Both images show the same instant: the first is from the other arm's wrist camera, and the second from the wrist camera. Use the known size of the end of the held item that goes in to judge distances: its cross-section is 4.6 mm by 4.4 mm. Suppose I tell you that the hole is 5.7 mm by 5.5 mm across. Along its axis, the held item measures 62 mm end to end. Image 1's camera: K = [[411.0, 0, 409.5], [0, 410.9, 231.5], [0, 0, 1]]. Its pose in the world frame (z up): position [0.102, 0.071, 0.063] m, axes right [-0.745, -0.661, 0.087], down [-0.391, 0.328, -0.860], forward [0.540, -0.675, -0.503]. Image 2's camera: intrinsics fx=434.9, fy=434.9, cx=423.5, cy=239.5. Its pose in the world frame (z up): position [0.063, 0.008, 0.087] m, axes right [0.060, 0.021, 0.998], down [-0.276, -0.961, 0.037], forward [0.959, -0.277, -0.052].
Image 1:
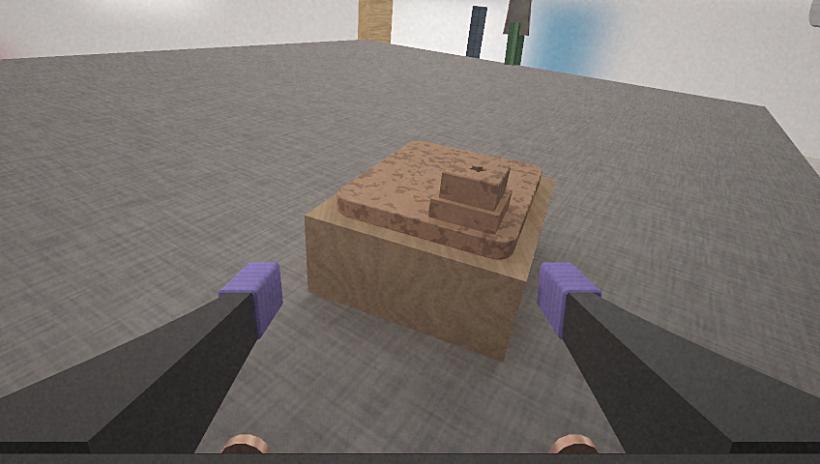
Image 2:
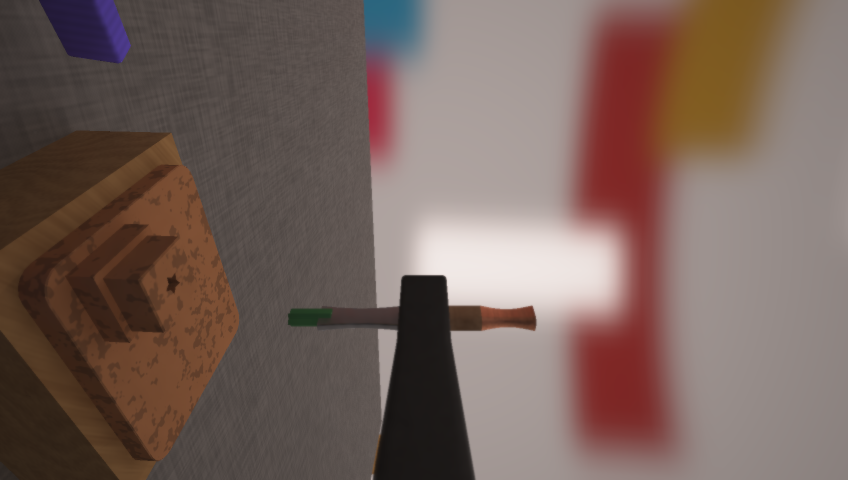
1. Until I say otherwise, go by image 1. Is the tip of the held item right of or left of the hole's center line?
Right
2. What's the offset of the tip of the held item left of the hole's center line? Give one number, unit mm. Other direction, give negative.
-4.1
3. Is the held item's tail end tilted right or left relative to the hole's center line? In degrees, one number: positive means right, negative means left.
-4
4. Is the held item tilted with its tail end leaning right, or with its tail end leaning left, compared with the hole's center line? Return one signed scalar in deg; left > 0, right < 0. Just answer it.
4
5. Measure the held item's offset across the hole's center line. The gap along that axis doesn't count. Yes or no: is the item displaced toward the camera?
No
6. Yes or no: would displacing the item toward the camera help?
Yes
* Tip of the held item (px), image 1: [511, 64]
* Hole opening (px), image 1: [477, 168]
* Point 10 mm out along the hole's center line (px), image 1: [483, 137]
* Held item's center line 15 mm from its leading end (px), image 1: [520, 4]
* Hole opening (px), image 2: [172, 283]
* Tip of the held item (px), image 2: [289, 318]
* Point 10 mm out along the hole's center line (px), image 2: [210, 285]
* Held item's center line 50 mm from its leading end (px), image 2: [486, 318]
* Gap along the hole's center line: 30.0 mm
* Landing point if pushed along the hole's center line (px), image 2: [176, 312]
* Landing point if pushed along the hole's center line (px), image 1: [492, 163]
